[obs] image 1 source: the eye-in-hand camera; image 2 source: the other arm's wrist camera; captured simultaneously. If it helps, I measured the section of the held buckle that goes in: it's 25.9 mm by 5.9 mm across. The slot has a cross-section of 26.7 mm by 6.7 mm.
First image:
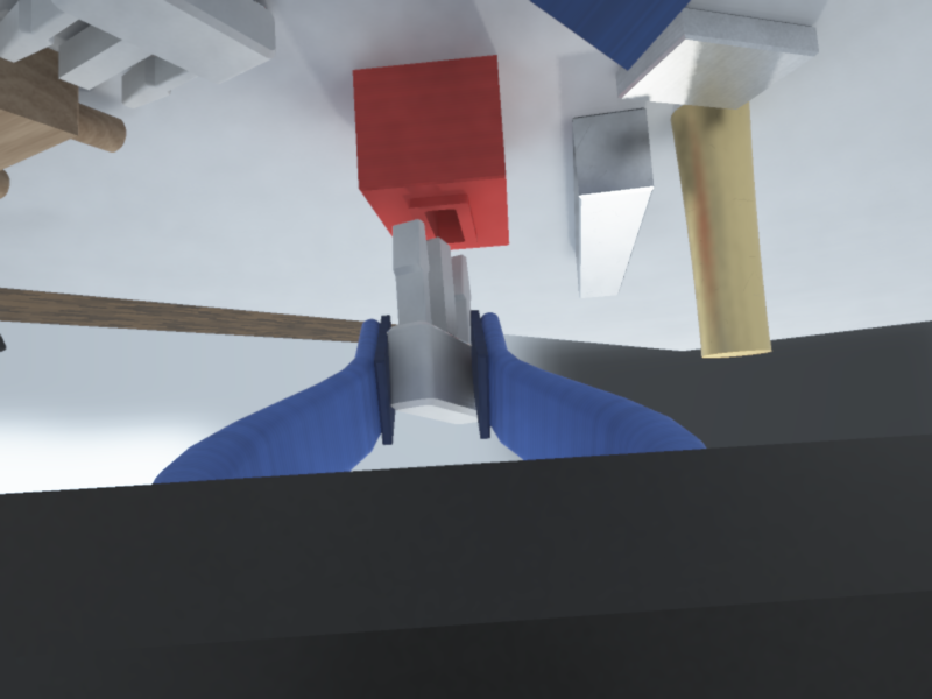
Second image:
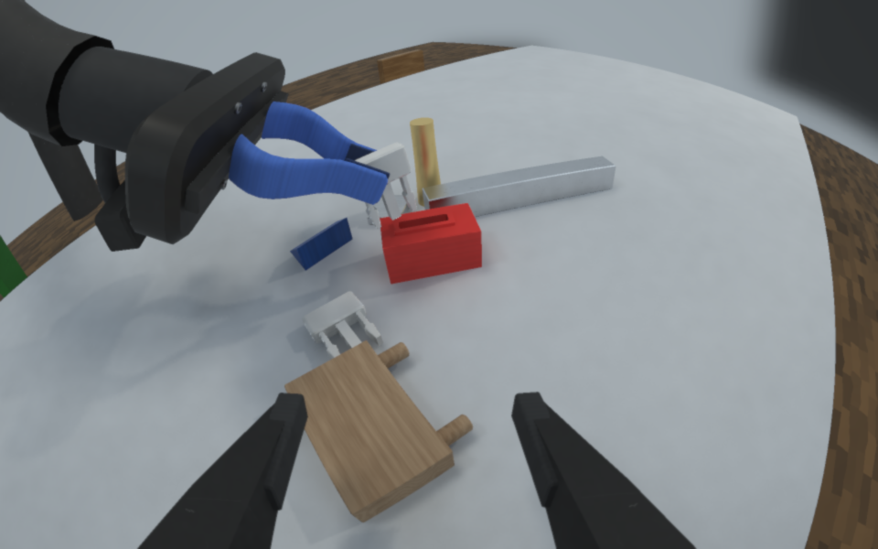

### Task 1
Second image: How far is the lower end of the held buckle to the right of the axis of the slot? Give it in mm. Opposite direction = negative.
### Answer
-14
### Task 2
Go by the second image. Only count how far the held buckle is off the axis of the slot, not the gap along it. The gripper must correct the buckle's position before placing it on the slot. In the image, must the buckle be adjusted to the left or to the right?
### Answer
To the right
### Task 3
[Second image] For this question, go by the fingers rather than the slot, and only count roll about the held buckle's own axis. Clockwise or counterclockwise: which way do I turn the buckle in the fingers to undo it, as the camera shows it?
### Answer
clockwise
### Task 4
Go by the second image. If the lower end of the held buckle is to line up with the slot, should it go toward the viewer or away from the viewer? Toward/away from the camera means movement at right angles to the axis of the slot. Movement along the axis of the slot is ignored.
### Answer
away
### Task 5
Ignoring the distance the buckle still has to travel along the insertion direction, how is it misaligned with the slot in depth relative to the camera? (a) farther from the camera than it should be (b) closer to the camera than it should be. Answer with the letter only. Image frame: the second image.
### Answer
b
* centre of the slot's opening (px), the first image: (446, 228)
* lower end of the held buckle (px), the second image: (395, 216)
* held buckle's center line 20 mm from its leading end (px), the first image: (439, 336)
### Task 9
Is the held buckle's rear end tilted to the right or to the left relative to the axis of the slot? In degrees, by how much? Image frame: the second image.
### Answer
8 deg left
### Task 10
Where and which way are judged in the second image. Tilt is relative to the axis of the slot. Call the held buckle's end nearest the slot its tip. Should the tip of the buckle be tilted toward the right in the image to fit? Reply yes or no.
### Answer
no
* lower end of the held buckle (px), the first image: (431, 243)
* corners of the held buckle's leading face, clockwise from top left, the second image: (373, 224), (412, 204), (417, 209), (377, 228)
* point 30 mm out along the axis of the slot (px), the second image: (416, 170)
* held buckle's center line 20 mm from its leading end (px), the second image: (383, 183)
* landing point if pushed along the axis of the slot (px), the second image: (397, 227)
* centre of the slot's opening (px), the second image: (423, 221)
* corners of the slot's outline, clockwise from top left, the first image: (423, 211), (455, 208), (465, 242), (438, 244)
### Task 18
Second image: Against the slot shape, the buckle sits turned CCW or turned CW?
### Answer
CCW
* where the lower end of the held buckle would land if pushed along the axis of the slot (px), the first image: (429, 209)
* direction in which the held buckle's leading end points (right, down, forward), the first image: [-0.08, -0.97, 0.24]
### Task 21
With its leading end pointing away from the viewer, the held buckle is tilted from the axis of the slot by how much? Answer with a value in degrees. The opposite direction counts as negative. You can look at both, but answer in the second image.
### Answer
-1
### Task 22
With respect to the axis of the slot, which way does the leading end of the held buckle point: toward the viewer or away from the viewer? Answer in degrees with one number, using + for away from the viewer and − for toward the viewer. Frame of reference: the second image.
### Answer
-1
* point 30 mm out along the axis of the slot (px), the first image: (454, 358)
